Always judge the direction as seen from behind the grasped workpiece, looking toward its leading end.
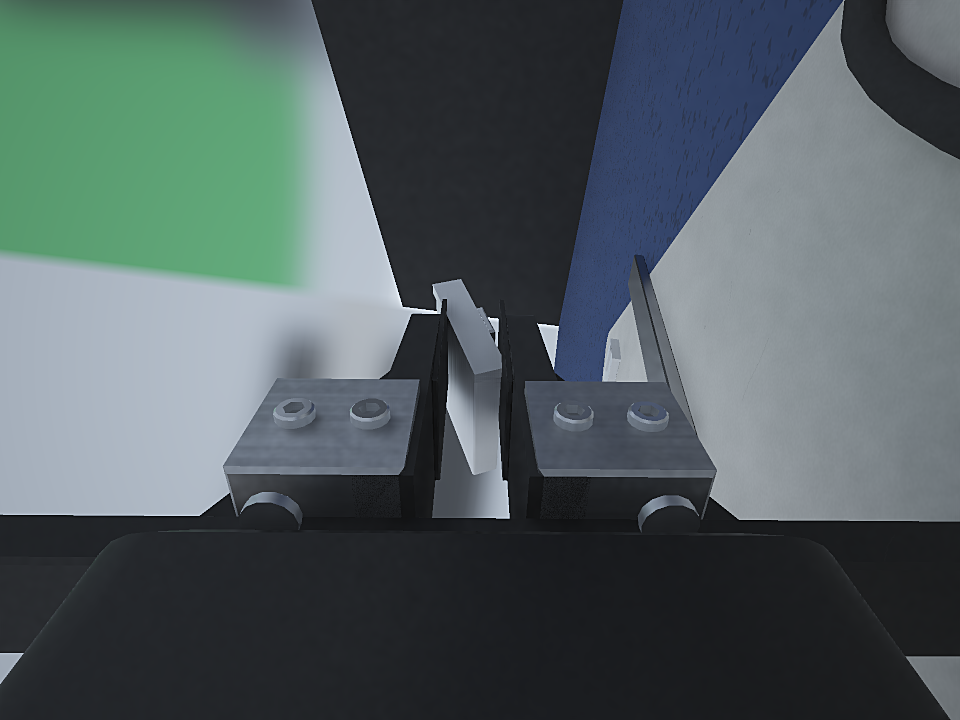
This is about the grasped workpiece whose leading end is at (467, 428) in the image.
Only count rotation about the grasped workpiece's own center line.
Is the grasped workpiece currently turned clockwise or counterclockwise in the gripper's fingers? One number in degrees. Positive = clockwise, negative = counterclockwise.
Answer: -18.8

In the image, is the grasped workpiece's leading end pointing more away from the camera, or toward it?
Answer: Away

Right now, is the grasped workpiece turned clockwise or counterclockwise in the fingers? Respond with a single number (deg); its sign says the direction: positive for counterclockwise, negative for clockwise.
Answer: 18.8
